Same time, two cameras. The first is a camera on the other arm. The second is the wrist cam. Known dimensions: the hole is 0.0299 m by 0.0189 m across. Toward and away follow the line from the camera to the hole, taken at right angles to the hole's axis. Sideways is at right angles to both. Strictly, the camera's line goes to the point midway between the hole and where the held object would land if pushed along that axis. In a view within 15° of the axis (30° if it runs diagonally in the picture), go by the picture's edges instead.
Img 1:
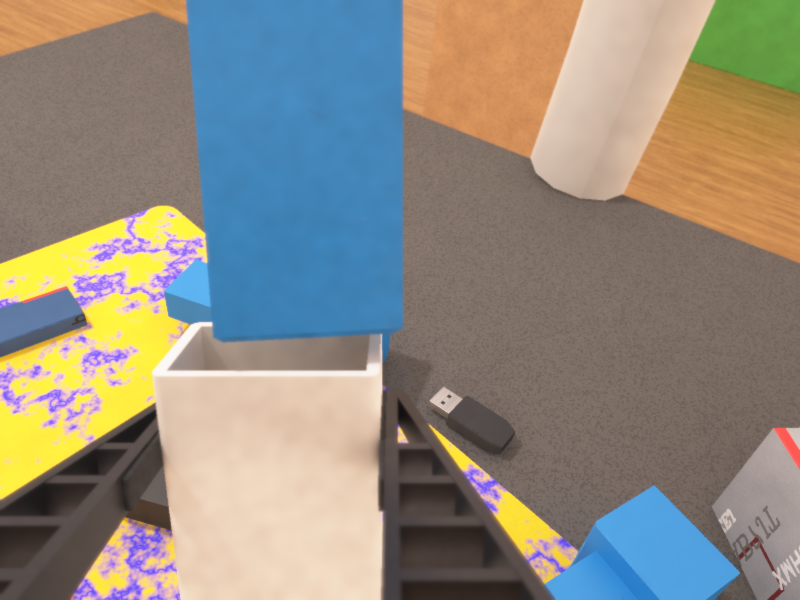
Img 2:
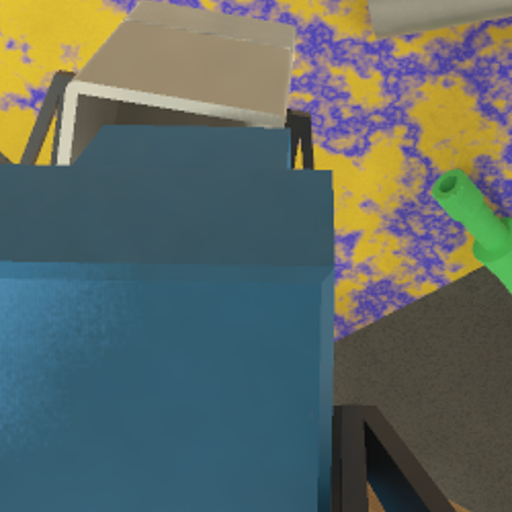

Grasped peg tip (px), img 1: (308,323)
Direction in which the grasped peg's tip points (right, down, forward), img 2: [-0.02, -0.25, 0.97]
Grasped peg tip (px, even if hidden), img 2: (198,179)
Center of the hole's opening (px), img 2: (167,168)
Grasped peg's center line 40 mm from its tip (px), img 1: (298,59)

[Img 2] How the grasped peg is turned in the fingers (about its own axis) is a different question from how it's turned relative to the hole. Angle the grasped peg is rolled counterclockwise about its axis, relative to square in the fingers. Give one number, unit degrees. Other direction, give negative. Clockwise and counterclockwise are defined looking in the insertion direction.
0
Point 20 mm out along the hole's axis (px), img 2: (150,207)
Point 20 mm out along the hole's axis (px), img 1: (269,225)

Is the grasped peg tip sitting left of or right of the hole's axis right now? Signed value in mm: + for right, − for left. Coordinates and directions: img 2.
5.1

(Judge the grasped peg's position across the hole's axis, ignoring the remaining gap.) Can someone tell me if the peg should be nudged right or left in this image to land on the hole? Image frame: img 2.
It should be nudged left.
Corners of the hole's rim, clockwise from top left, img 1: (200,326), (370,326), (366,370), (165,370)
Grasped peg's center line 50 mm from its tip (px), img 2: (160,279)
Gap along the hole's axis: 3.9 mm
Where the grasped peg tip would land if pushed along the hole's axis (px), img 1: (309,345)
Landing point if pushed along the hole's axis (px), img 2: (201,172)
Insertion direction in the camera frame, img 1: [0.00, 0.95, 0.32]

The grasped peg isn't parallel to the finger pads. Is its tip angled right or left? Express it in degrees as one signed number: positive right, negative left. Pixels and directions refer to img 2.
0
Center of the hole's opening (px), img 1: (276,346)

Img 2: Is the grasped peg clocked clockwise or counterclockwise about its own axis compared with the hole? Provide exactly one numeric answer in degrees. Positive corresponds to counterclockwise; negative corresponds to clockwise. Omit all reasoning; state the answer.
9

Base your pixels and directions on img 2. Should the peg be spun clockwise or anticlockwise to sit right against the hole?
clockwise
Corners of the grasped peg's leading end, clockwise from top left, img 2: (113,130), (283,134), (282,226), (115,223)

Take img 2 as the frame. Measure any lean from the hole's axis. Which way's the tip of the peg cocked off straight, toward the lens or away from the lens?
Away

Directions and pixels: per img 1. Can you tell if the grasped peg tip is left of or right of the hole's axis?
Right

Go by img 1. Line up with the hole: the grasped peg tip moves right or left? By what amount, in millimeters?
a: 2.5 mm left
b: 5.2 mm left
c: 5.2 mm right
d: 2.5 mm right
b
